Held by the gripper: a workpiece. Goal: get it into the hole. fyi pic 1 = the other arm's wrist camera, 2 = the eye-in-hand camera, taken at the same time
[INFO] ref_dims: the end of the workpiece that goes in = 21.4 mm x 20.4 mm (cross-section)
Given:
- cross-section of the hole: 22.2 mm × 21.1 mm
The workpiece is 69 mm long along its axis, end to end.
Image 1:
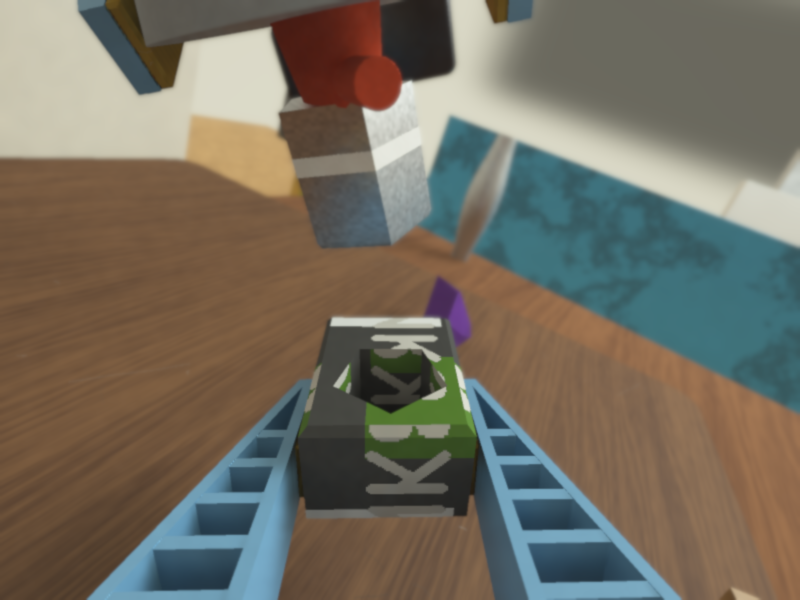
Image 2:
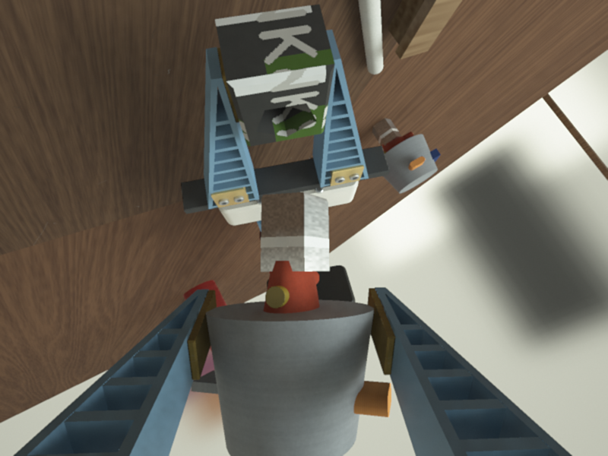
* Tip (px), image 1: (371, 225)
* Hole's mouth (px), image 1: (390, 374)
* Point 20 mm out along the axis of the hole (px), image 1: (391, 284)
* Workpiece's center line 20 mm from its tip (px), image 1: (345, 111)
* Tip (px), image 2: (292, 199)
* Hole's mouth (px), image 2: (286, 121)
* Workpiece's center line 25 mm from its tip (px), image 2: (292, 279)
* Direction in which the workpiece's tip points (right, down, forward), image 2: [-0.01, -0.99, 0.13]
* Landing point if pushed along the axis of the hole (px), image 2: (274, 115)
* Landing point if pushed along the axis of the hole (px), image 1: (373, 359)
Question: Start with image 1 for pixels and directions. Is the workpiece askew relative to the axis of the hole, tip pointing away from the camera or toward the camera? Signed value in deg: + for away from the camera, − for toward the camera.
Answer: 5
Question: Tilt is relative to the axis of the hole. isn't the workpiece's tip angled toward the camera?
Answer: no
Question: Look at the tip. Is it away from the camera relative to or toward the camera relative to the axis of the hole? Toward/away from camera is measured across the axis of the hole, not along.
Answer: Away
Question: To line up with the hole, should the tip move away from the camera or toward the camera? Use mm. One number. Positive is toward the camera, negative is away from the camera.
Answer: 5.4
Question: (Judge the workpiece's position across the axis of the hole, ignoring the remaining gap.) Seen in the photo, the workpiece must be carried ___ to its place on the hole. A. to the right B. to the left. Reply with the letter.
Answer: A
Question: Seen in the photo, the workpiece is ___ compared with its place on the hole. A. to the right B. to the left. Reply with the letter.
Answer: B
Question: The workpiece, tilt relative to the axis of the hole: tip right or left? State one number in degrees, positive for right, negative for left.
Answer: 12
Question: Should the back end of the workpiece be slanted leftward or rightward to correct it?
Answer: It should be slanted rightward.
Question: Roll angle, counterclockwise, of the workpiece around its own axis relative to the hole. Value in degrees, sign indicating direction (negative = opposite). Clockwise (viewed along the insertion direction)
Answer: 19
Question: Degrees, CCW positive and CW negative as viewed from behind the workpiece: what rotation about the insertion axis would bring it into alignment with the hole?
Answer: -19°
